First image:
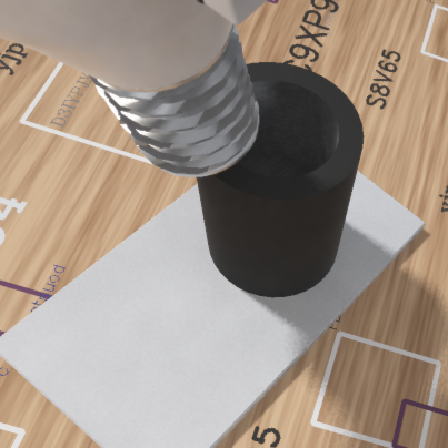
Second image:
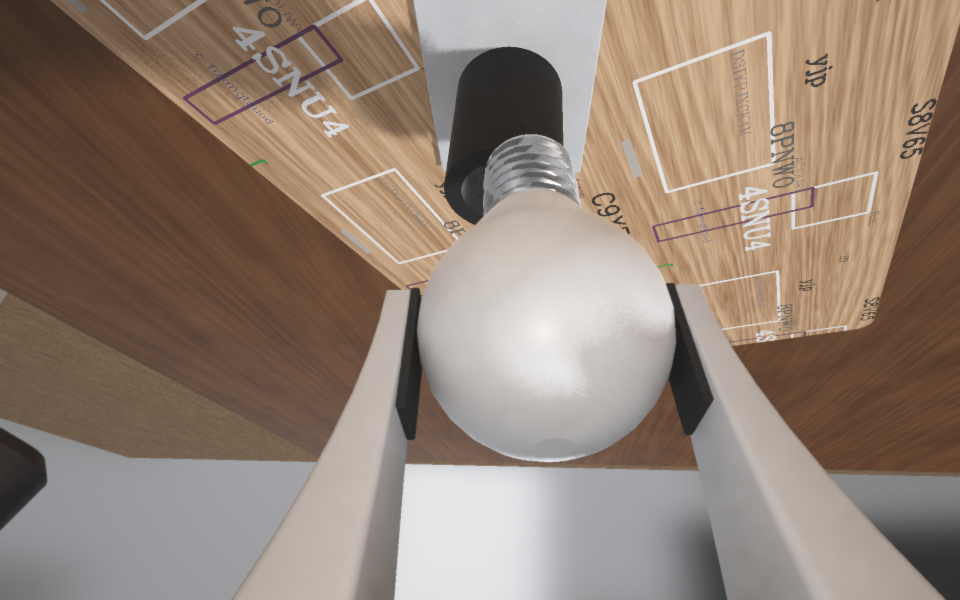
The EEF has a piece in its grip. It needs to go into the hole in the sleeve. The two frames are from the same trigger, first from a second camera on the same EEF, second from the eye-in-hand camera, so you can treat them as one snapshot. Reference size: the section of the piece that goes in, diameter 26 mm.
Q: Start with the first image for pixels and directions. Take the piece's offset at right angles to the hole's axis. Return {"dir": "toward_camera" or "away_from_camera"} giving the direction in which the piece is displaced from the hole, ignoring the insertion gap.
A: {"dir": "toward_camera"}

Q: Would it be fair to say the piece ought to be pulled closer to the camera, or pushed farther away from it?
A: pushed

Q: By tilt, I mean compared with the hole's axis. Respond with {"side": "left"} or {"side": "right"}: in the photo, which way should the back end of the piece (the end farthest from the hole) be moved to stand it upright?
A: {"side": "right"}

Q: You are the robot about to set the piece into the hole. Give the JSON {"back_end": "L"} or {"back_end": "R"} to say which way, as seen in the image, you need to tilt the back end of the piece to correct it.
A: {"back_end": "R"}

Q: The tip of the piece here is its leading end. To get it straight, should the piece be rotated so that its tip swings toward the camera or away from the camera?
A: Toward the camera

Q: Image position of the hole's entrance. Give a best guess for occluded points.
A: (278, 127)

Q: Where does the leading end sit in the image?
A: (198, 125)

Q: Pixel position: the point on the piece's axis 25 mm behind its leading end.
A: (152, 25)

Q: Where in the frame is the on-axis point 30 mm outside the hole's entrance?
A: (282, 4)

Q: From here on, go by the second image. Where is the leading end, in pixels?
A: (528, 172)

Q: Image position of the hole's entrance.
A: (504, 193)

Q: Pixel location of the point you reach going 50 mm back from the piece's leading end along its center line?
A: (540, 304)

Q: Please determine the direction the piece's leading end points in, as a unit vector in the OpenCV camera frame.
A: [-0.01, -0.75, 0.66]

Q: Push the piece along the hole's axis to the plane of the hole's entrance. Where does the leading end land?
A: (528, 157)

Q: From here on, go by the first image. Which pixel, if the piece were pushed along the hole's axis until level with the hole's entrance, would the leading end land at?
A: (201, 145)
